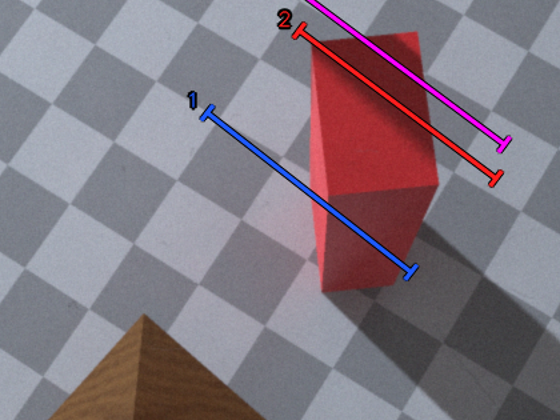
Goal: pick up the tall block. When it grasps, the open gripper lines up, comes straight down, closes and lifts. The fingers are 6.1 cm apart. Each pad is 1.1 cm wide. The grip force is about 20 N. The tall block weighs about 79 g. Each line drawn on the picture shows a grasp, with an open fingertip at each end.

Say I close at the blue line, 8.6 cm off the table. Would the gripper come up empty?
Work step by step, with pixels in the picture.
Open fingertips: [207, 112] and [411, 272]
Way in: clear.
The fingers overlap it by 2.7 cm from their tips.
They only catch its edge, so the first finger pushes it aside.
Answer: Yes.
